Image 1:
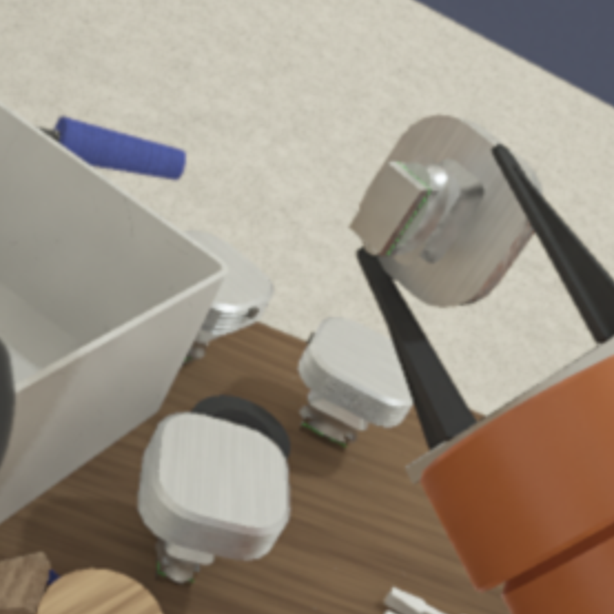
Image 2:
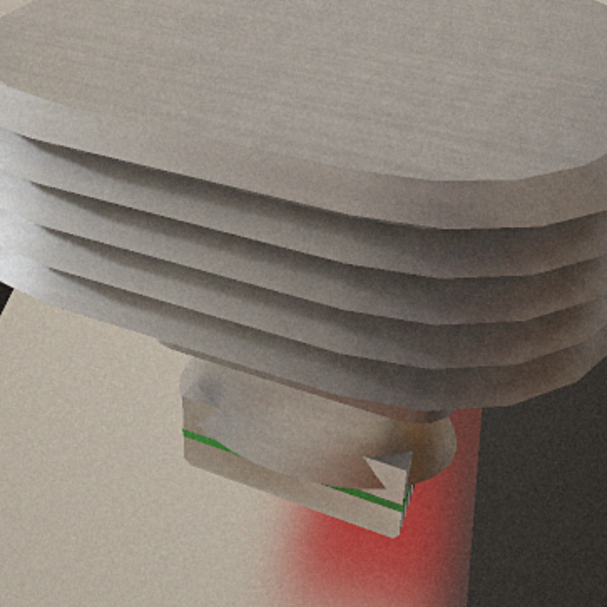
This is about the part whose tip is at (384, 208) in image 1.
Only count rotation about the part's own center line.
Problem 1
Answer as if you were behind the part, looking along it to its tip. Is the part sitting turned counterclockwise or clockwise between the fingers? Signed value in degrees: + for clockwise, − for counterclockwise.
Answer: +20
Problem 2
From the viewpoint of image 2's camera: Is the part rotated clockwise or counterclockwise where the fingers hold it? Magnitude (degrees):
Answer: clockwise, 20 deg
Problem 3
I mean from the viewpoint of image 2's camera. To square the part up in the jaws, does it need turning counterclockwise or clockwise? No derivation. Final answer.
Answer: counterclockwise
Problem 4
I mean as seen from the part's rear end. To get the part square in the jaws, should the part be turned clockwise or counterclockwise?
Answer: counterclockwise
